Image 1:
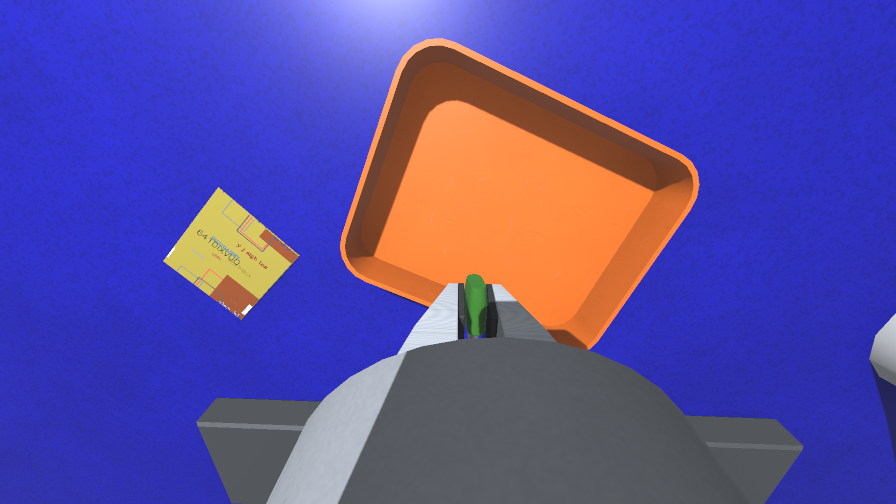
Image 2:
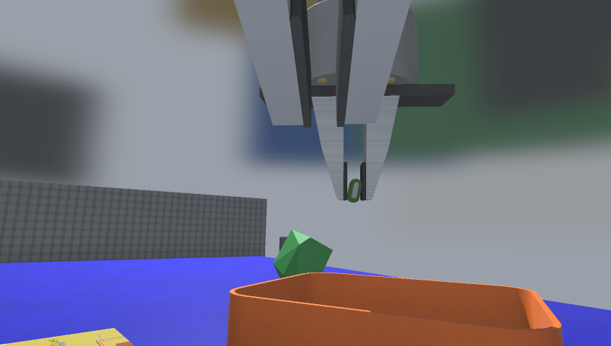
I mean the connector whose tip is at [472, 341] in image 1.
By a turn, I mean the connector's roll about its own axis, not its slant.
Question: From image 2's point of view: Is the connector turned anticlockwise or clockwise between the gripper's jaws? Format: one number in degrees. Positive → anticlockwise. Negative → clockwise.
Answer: -11.0
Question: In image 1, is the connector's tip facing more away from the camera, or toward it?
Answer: away
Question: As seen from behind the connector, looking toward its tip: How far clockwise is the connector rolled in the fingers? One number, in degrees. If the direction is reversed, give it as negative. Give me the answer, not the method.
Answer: -11.0
